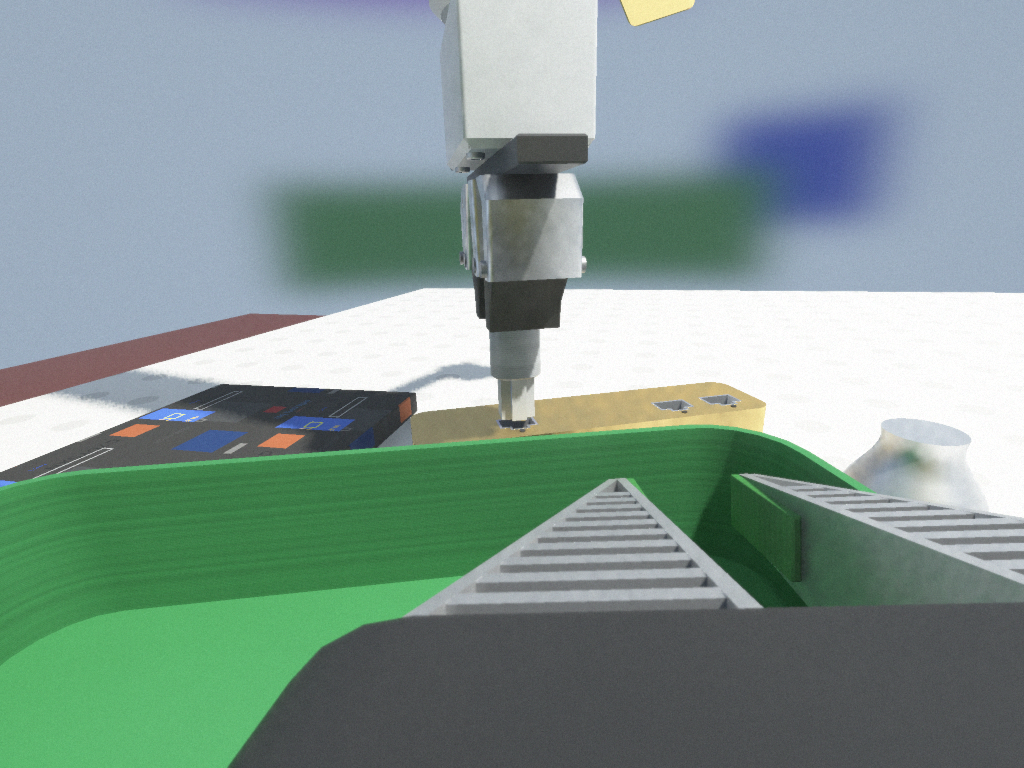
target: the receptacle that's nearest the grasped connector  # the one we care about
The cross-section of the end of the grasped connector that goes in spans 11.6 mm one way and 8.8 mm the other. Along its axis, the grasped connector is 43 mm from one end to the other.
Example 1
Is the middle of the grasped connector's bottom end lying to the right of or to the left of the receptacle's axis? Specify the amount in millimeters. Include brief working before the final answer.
Lower end at x=516, y=415, receptacle at x=516, y=422
Gap along the axis ≈ 2.6 mm
Pushed straight in, it lands at x=516, y=422
Its miss has a component of 0.0 px right
Scale that way ≈ 2.83 px/mm
Offset = 0.0 / 2.83 = 0.0 mm
Final answer: 0.0 mm
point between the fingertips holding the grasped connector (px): x=514, y=320
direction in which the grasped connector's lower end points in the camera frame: [0.02, 0.95, 0.30]
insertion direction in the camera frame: [0.03, 0.95, 0.30]
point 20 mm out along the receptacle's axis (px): x=515, y=367
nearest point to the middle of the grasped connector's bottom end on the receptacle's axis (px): x=516, y=415
